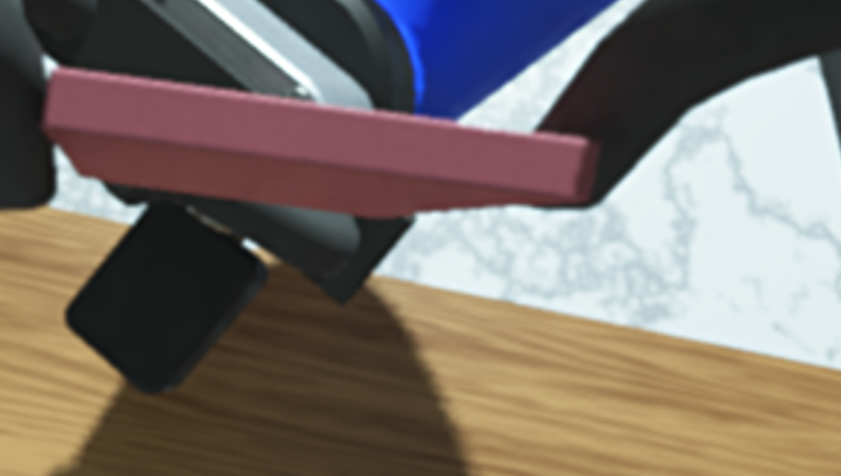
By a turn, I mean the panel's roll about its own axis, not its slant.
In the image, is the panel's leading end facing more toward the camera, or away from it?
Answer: away
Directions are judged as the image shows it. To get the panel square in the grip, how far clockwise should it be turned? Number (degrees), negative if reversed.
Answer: -7.5
